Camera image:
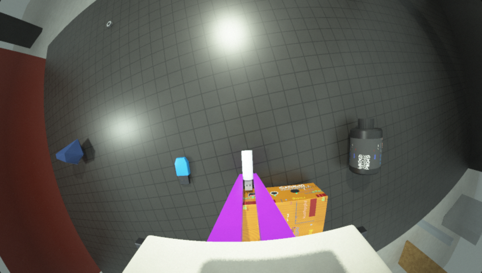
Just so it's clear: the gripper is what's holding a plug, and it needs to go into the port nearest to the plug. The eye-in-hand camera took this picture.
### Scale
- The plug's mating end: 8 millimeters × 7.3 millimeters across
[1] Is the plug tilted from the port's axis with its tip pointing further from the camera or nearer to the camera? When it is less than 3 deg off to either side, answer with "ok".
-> nearer
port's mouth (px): [252, 194]
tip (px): [248, 189]
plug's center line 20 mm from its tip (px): [247, 172]
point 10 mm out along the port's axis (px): [252, 186]
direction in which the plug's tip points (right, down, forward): [0.05, 1.00, -0.02]
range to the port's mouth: 19.1 cm
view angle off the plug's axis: 74 deg
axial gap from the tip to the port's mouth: 4.0 mm
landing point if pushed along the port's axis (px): [248, 192]
